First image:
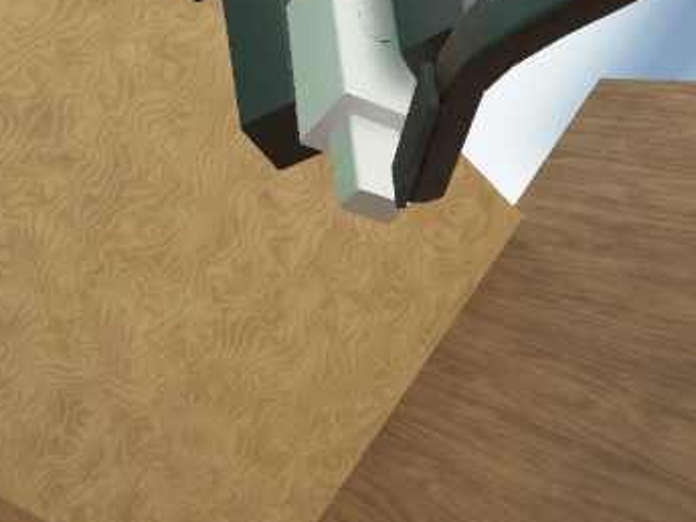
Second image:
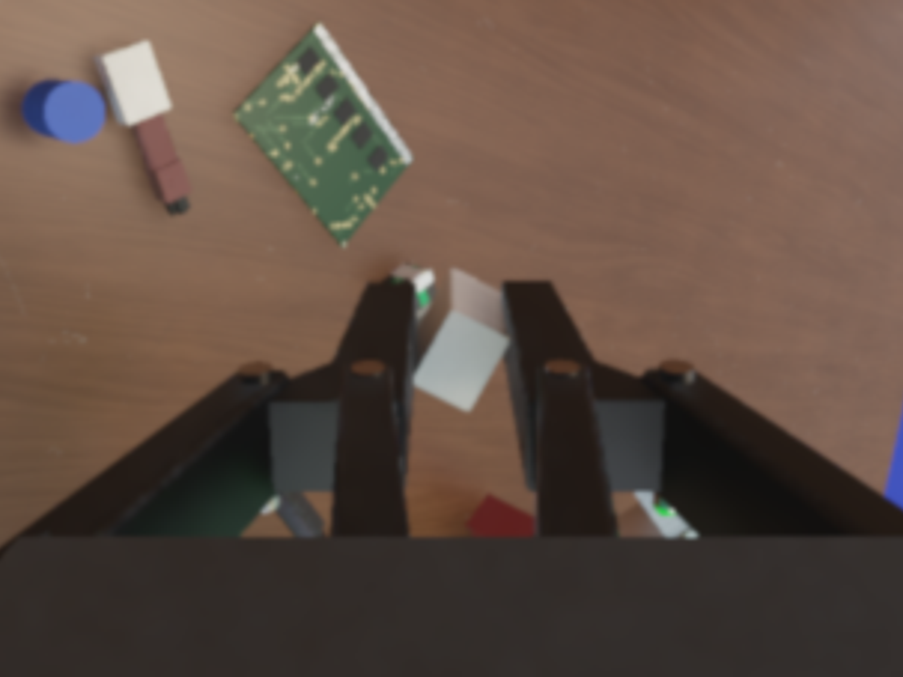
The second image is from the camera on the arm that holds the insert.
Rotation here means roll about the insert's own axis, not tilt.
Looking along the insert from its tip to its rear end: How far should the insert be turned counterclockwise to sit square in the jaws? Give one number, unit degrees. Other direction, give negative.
-28
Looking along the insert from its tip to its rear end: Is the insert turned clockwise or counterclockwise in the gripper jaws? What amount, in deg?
counterclockwise, 28°
